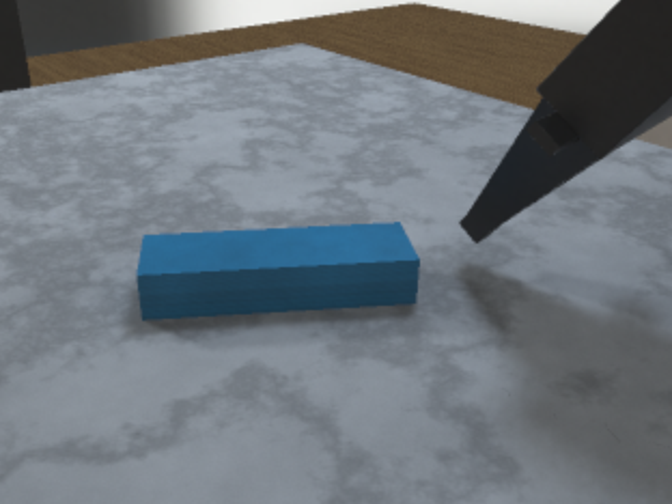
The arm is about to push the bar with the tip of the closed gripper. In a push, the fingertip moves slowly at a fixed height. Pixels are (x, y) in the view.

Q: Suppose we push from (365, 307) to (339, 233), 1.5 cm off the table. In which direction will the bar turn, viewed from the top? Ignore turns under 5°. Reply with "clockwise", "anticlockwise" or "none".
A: anticlockwise
